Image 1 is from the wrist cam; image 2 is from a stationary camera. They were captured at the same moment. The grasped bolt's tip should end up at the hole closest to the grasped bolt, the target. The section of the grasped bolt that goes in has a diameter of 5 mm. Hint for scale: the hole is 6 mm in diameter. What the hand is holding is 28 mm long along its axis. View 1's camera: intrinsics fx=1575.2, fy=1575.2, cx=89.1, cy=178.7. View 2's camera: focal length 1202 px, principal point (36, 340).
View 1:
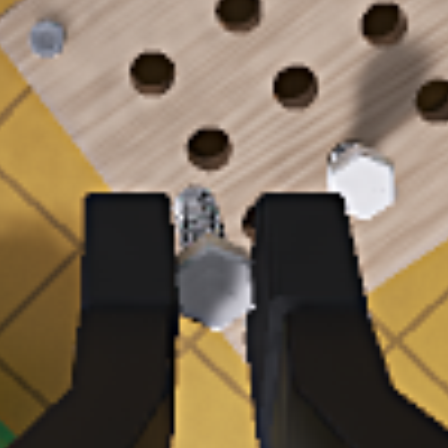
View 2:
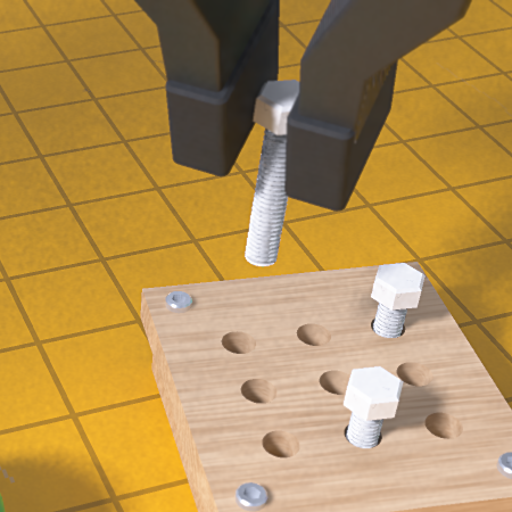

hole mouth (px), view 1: (209, 149)
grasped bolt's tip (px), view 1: (195, 205)
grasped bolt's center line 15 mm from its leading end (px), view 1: (204, 246)
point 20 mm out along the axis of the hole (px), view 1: (218, 191)
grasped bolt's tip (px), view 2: (260, 257)
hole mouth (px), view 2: (258, 391)
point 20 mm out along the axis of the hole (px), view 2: (273, 297)
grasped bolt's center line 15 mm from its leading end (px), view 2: (274, 175)
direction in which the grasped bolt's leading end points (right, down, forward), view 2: [-0.01, 0.75, 0.67]
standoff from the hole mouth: 26.7 mm
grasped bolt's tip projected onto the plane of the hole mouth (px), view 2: (242, 384)
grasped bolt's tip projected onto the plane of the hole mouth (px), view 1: (186, 147)
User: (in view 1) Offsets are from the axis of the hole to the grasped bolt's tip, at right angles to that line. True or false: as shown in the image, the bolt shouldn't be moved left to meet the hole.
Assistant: True
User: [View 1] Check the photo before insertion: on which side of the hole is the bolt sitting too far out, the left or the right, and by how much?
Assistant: The left, 3.0 mm
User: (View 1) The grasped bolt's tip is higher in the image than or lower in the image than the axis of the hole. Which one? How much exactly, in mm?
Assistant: 0.2 mm higher
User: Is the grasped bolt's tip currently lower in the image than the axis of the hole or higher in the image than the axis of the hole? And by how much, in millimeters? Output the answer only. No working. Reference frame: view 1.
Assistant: 0.2 mm higher
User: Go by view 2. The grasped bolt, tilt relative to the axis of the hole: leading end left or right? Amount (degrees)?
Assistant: 1° left
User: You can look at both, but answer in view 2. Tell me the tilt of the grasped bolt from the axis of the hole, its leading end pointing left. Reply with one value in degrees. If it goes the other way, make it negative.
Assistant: 1
